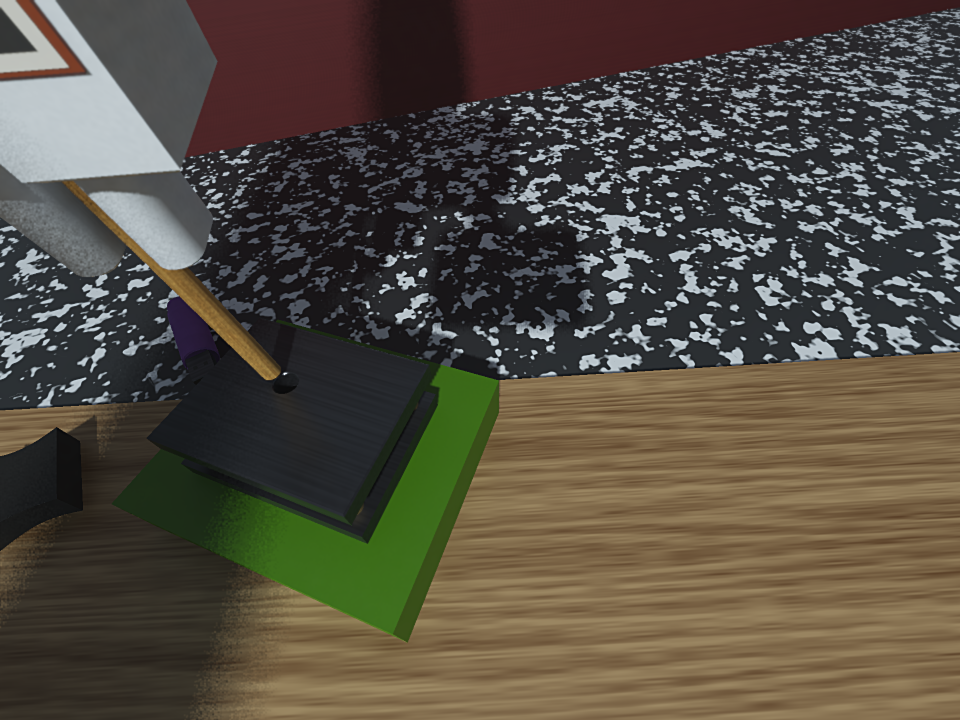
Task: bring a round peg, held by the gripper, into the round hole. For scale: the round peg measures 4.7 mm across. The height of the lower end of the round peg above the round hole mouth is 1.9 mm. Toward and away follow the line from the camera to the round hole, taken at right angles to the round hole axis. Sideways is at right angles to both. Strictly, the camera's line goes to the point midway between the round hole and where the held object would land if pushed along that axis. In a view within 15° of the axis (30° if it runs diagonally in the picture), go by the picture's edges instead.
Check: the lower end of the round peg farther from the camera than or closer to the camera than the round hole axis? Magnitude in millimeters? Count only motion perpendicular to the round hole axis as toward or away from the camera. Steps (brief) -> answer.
Tip at (271,372), round hole at (285,383)
Gap along the axis ≈ 1.9 mm
Pushed straight in, it lands at (275,376)
Its miss has a component of 10.9 px farther from the camera
Scale that way ≈ 2.91 px/mm
Offset = 10.9 / 2.91 = 3.7 mm
Answer: 3.7 mm farther
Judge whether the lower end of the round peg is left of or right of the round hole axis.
Left
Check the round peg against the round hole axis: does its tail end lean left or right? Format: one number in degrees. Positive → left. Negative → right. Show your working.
Tip at (271,372)
30 mm back along its center line: (189,287)
If it were straight, that would be at (206,279)
The difference has a component of 19.1 px left
At about 5.74 px/mm, that's 19.1 / 5.74 = 3.3 mm
Its tail end leans asin(3.3 / 30) = 6° that way, so its tip points right
Answer: 6
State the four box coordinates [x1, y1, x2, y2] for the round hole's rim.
[272, 372, 298, 393]
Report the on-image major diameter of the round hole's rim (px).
27
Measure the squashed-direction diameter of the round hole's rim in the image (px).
18
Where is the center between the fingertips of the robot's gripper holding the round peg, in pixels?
(148,244)
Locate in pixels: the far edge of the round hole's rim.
(280,375)
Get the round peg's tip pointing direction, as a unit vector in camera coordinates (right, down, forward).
[0.13, 0.56, 0.82]
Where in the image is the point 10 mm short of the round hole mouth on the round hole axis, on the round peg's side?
(268,358)
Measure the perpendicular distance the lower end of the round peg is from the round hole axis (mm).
3.9
